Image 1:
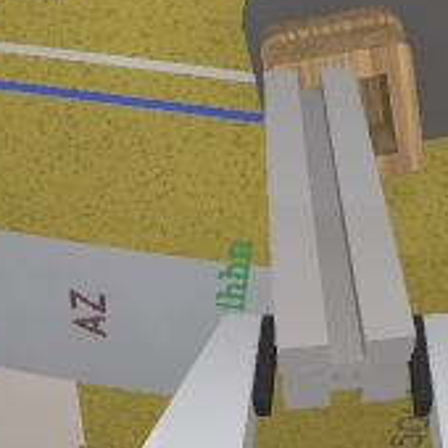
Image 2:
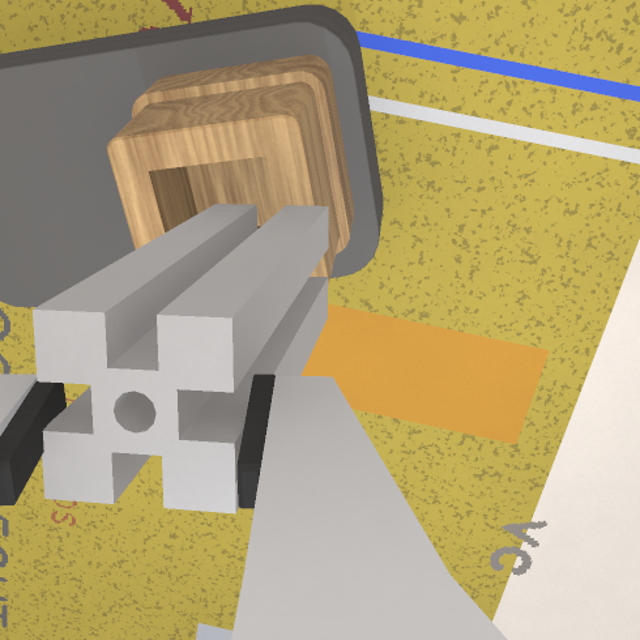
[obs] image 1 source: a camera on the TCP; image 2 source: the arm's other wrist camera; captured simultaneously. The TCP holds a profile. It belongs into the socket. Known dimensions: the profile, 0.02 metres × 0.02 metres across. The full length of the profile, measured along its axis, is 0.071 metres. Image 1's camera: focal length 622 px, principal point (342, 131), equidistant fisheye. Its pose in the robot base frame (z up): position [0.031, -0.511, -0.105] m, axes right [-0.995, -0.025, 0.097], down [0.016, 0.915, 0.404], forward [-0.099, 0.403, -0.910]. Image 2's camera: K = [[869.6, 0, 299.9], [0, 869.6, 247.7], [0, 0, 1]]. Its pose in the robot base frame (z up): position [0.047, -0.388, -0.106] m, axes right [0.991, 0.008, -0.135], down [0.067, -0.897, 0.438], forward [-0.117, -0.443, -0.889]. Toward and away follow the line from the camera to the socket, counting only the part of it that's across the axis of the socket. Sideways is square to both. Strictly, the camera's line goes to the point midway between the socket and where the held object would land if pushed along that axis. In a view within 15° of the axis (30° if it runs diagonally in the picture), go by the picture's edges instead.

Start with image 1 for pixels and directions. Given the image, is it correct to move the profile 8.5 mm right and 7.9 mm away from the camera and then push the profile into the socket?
No. Swing the profile's rear end 15 degrees towards the camera, pivoting on its tip. Roll it 8 degrees counterclockwise, as seen from its rear end. Then make that move, and guide it straight in.
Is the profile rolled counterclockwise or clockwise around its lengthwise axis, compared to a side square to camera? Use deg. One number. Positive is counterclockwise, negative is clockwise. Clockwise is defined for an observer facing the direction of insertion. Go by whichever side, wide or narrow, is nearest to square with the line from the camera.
-4
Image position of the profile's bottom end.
(309, 104)
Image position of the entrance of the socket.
(349, 122)
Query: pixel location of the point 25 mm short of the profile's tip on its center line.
(318, 176)
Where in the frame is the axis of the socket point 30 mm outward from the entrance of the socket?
(365, 180)
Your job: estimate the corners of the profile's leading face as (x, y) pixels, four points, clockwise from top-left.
(263, 71), (352, 65), (351, 134), (269, 140)
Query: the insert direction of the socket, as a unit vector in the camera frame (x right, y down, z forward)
[-0.10, -0.40, 0.91]
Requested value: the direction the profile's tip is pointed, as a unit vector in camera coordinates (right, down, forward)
[-0.12, -0.62, 0.78]
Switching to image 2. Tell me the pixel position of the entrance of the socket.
(219, 219)
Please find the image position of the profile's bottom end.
(272, 260)
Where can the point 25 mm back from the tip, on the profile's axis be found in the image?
(240, 296)
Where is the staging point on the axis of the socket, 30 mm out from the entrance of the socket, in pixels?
(175, 302)
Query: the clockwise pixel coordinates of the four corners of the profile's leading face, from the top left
(215, 203), (328, 206), (327, 317), (218, 313)
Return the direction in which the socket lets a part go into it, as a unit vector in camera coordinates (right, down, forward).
[0.13, -0.44, 0.89]
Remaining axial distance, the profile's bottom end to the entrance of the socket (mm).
3.1 mm
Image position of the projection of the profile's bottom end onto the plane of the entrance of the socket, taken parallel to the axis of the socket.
(274, 253)
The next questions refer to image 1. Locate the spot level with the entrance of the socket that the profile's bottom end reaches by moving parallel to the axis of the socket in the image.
(308, 99)
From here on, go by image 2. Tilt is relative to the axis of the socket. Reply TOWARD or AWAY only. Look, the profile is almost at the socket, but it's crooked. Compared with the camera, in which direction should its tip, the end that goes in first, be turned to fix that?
TOWARD
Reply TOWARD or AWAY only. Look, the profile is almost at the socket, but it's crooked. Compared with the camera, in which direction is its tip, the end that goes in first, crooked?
AWAY
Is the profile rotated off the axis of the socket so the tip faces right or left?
right
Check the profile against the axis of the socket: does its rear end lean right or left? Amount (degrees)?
7 degrees left
